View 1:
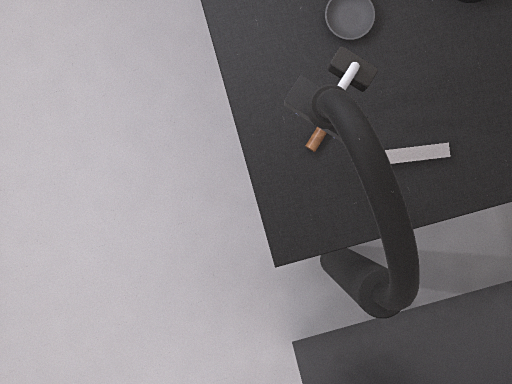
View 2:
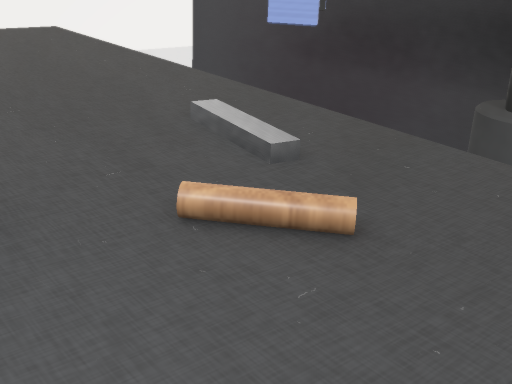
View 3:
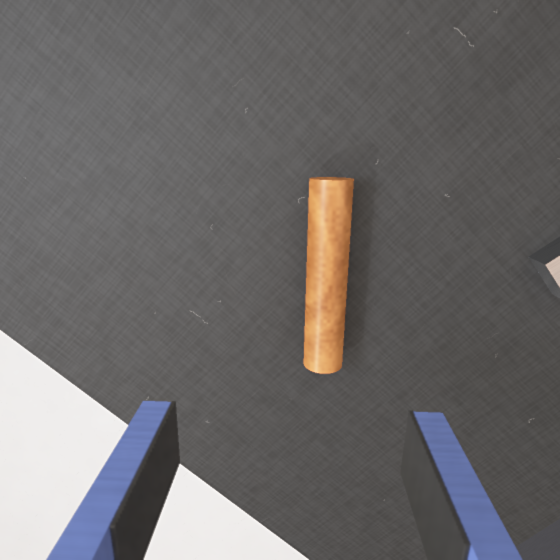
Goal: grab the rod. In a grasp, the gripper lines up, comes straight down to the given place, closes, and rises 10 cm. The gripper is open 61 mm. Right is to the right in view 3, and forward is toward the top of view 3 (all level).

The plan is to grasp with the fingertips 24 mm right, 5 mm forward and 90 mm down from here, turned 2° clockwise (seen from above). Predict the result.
The fingers miss it, and close on air.
